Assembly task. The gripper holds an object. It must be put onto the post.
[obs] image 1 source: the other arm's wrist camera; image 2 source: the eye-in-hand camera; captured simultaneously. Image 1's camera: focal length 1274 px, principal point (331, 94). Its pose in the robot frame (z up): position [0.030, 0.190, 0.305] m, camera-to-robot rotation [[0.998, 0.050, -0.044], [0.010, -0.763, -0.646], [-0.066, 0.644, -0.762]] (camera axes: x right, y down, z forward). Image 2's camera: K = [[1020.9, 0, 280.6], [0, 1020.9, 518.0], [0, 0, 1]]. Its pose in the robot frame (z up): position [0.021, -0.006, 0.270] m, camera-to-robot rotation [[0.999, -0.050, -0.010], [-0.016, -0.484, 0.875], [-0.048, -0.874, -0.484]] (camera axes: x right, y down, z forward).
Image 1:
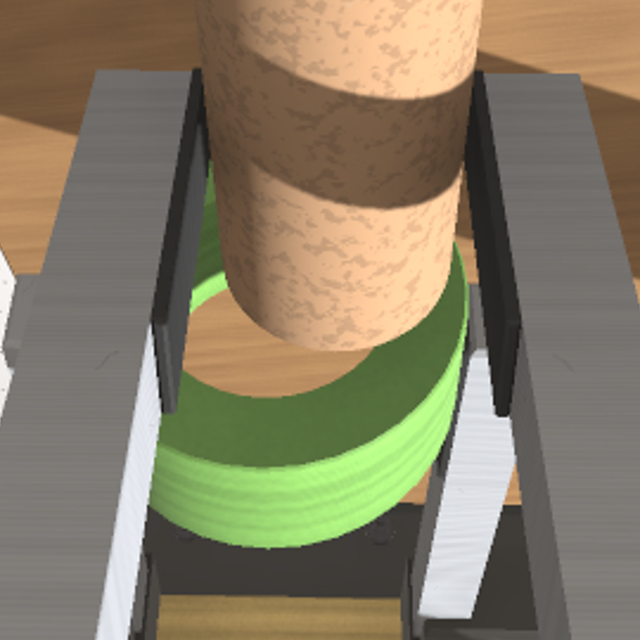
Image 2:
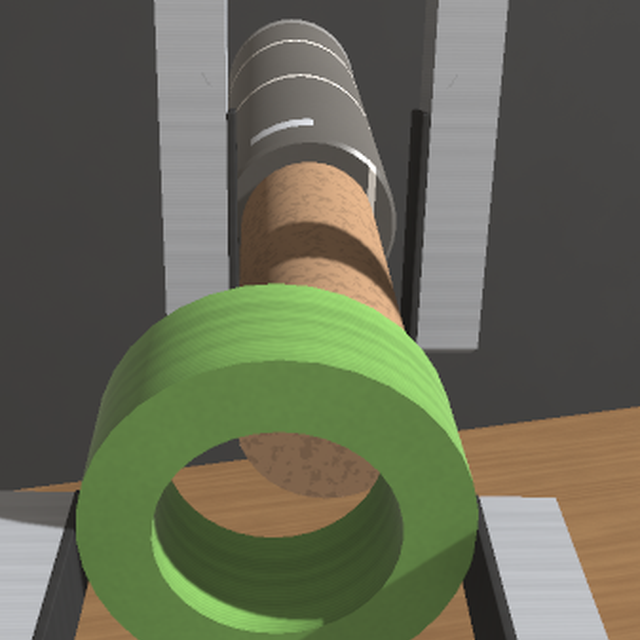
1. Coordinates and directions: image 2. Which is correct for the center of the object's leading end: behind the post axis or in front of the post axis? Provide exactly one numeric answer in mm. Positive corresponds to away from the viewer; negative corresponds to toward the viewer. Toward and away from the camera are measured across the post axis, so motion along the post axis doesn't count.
-0.5

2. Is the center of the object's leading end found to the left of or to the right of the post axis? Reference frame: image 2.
left

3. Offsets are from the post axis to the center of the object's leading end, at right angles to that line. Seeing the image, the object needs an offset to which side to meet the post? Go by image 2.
The right
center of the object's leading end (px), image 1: (270, 285)
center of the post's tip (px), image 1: (336, 251)
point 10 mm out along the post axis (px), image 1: (336, 309)
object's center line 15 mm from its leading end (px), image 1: (275, 365)
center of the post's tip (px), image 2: (330, 421)
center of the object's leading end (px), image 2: (274, 449)
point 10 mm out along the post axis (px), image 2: (335, 469)
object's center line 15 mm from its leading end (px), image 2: (277, 531)
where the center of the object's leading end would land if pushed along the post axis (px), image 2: (274, 421)
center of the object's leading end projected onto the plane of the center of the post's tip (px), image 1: (268, 250)
